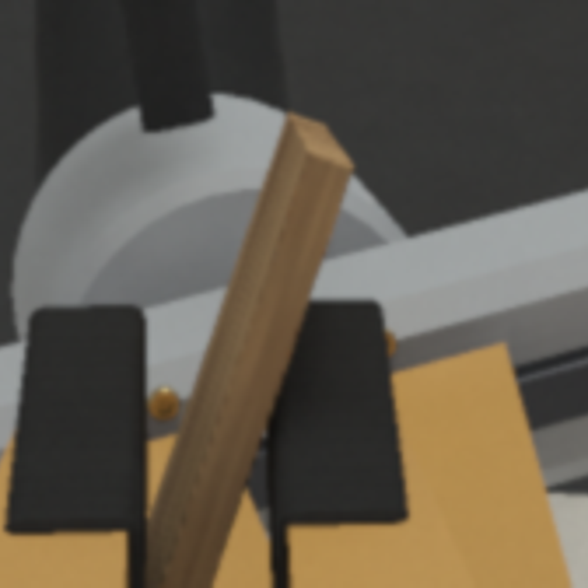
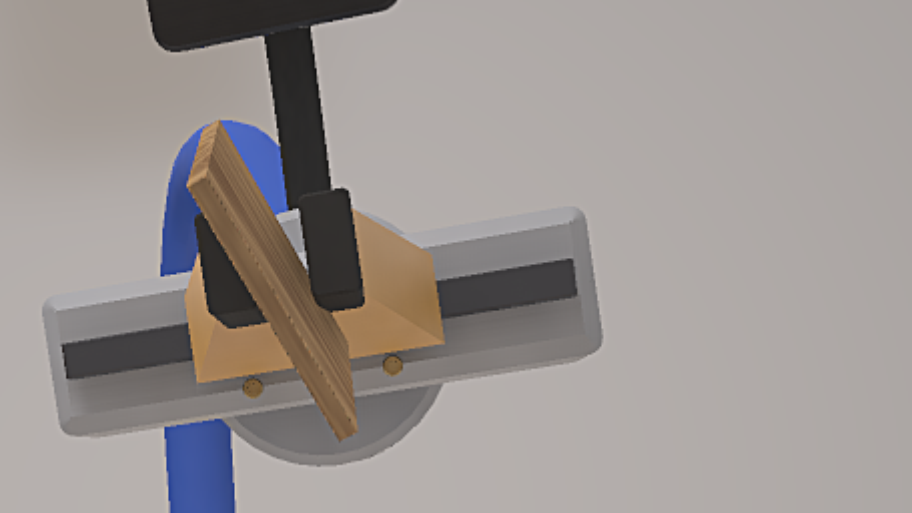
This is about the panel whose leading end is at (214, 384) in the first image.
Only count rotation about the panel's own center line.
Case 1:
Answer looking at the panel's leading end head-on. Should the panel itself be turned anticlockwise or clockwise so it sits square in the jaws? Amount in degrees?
20° clockwise
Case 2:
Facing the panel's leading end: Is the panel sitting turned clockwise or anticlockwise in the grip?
Anticlockwise
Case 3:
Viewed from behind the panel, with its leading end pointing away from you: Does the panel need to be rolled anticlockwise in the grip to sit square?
Yes
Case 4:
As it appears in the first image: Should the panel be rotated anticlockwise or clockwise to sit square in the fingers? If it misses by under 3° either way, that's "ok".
Anticlockwise
